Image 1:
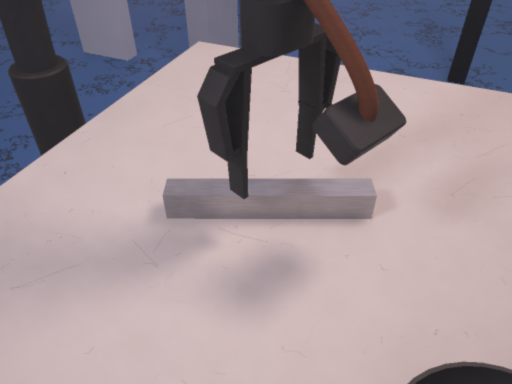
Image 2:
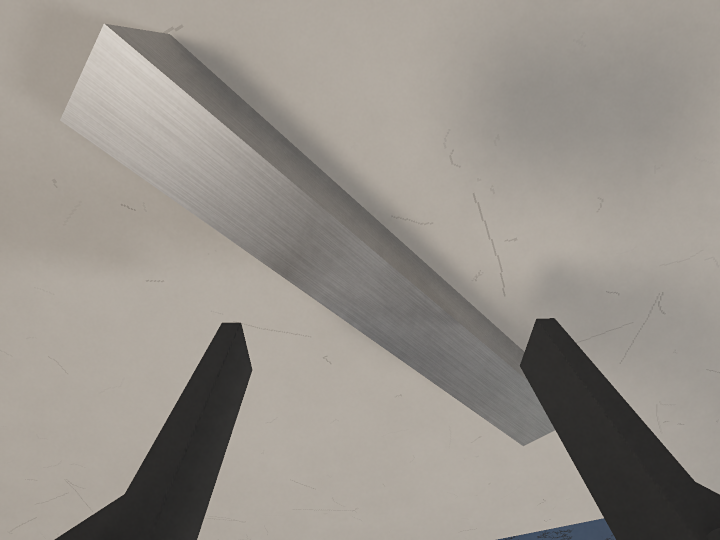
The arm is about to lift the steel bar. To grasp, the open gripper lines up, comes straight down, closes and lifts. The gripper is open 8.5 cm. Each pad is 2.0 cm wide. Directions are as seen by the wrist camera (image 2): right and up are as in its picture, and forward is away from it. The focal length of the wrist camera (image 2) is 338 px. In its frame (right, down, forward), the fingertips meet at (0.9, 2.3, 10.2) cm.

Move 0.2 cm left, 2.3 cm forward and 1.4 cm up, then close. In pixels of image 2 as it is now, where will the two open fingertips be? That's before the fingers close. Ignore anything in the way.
(263, 295) and (491, 292)

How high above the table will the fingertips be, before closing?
2.3 cm

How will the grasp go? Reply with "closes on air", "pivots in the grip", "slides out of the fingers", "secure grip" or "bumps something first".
slides out of the fingers

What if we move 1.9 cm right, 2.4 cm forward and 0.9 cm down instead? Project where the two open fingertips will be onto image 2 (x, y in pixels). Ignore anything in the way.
(321, 356) and (547, 352)

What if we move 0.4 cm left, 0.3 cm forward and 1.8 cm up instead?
(235, 288) and (509, 285)

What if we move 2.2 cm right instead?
(321, 347) and (600, 343)

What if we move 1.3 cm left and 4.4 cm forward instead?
(251, 324) and (448, 321)

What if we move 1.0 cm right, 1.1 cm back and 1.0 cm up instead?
(271, 321) and (585, 317)

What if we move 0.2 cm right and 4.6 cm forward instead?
(287, 323) and (481, 321)
